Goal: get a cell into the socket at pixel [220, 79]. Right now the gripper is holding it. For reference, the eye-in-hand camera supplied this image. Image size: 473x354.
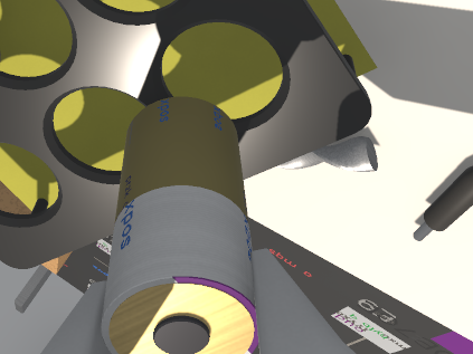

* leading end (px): (181, 141)
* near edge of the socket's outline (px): (229, 26)
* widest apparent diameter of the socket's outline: 124 px
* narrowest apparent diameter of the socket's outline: 101 px
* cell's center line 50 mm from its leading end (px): (181, 287)
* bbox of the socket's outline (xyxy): [159, 26, 282, 127]
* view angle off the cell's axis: 39 deg
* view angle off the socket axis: 35 deg
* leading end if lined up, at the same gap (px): (219, 86)
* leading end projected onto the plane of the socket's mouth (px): (183, 134)
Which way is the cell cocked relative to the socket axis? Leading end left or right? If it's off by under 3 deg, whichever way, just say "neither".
left
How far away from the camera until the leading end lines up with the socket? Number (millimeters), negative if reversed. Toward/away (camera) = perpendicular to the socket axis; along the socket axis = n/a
-21.9
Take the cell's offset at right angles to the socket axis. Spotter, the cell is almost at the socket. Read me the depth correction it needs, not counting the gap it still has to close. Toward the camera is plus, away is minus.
+21.9 mm
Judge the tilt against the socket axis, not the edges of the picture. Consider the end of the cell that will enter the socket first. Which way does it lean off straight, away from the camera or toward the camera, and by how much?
Away from the camera, 2°
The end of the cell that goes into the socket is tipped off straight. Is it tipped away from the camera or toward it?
away
